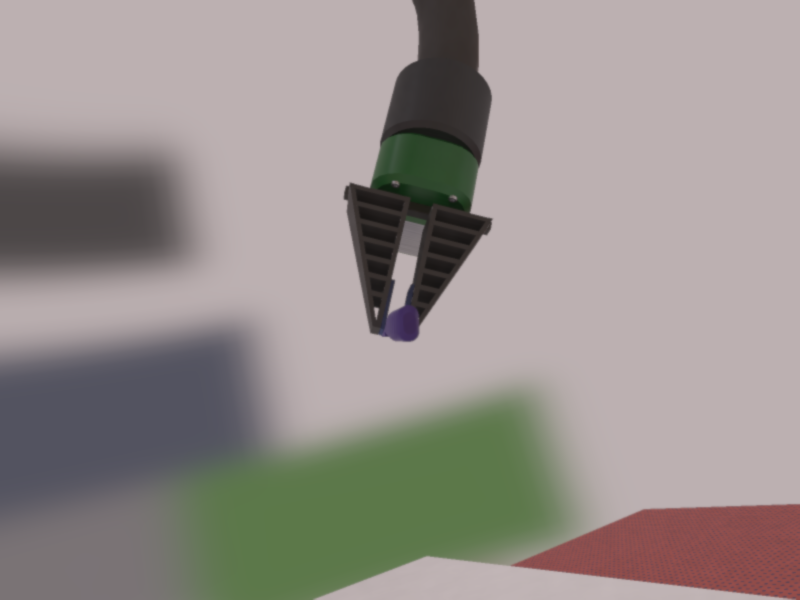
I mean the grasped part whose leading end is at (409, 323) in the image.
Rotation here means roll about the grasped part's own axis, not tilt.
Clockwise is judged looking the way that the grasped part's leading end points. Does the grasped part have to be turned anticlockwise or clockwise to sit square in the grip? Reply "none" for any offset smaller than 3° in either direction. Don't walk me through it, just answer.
anticlockwise
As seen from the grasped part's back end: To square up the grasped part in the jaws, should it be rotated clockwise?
no
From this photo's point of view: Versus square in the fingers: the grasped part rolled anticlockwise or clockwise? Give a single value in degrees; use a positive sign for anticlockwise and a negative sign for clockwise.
+17.2
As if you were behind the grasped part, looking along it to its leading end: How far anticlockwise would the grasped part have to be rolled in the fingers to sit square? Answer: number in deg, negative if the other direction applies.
+17.2
